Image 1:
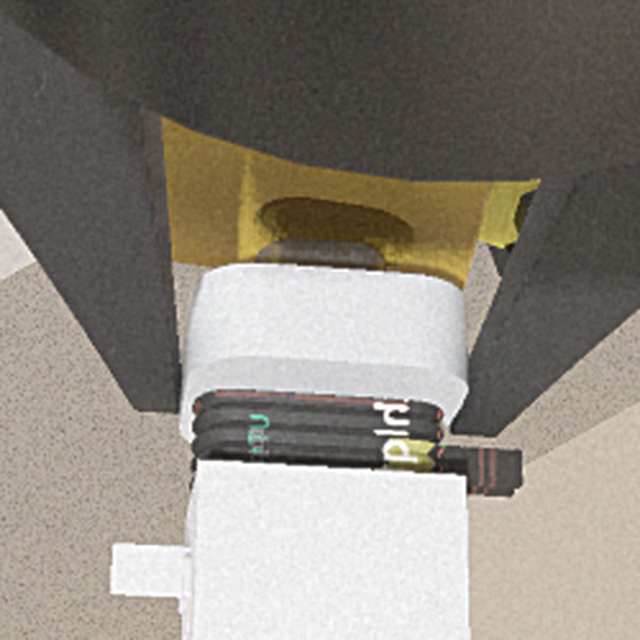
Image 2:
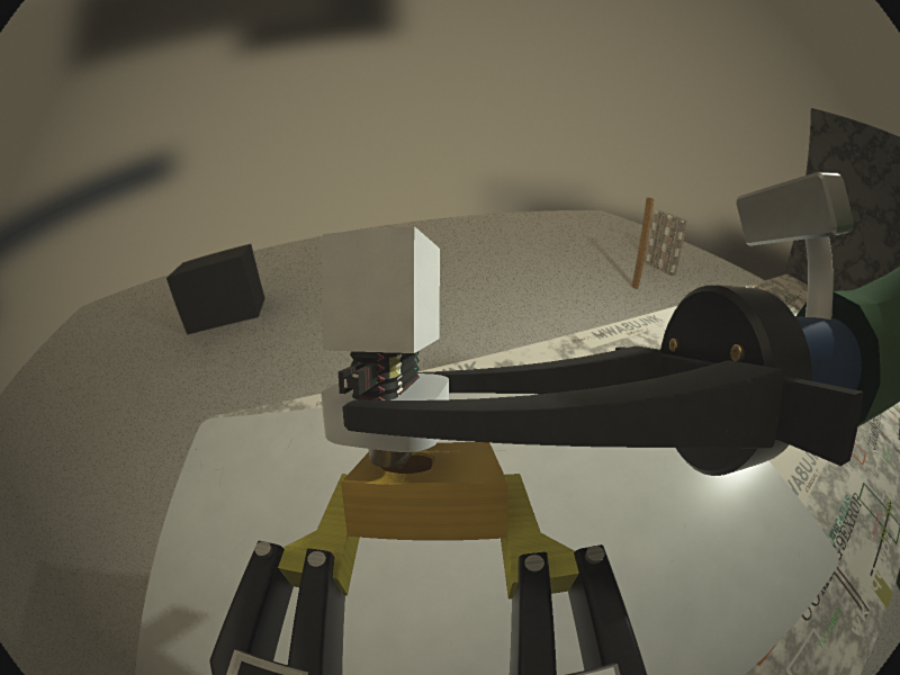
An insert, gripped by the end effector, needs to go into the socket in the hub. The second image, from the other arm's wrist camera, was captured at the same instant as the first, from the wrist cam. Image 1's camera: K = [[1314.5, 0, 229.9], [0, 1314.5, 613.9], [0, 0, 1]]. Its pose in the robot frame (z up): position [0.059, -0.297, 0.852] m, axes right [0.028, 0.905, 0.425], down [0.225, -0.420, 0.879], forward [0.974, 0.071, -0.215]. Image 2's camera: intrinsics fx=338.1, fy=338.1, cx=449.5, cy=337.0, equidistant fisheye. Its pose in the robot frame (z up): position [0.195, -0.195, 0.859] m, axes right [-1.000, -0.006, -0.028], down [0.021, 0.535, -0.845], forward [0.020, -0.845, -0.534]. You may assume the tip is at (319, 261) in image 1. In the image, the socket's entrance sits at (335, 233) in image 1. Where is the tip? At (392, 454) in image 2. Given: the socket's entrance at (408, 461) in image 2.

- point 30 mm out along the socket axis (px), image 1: (293, 455)
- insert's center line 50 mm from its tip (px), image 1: (316, 637)
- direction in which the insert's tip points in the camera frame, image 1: [0.02, -0.97, 0.25]
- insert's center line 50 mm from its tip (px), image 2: (387, 279)
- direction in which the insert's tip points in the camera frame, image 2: [0.00, 0.99, 0.10]
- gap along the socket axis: 2 mm
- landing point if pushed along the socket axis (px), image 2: (392, 459)
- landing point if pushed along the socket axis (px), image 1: (321, 250)
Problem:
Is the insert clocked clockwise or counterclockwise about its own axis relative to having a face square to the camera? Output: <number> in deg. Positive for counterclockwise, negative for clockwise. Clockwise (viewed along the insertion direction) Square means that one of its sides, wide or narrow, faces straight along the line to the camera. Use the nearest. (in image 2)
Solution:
-19
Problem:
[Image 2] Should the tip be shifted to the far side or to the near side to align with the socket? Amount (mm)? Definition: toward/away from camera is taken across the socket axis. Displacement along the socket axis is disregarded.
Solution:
near side, 2 mm
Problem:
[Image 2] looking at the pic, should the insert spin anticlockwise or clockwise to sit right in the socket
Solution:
anticlockwise
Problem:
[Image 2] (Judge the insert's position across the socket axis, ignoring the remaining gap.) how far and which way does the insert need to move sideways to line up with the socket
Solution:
5 mm right
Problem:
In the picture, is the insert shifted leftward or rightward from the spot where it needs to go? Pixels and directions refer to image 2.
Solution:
It's shifted leftward.
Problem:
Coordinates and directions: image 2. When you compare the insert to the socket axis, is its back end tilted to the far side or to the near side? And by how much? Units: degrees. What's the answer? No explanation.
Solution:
near side, 9 degrees
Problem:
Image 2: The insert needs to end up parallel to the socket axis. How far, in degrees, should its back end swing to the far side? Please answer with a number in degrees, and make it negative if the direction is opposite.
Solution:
+9
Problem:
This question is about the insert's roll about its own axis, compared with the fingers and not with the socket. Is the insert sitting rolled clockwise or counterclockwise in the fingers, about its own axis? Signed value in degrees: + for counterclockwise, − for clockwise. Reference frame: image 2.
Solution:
-6
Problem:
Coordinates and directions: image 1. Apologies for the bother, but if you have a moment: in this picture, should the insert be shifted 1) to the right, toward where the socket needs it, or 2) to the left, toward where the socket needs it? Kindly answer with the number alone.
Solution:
1
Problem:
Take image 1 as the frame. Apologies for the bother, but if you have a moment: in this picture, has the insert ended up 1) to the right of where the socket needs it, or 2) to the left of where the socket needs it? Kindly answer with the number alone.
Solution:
2
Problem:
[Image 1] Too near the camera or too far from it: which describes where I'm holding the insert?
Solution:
Too far from it.
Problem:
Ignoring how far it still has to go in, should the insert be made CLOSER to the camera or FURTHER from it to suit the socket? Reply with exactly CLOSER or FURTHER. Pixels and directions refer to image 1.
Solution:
CLOSER
